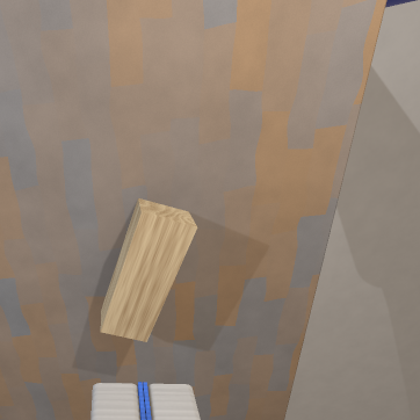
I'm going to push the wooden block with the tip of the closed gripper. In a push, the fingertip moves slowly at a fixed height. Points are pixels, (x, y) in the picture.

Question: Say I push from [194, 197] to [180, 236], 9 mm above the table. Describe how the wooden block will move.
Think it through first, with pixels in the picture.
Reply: In the picture, it goes mostly down.
The center of mass is at [142, 274]. Projected to the push's height, it's at [142, 269].
The push's line passes right of the center of mass.
Pushing down, right of the center of mass, turns it clockwise.
Answer: It slides, and turns clockwise by about 5° (seen from above).
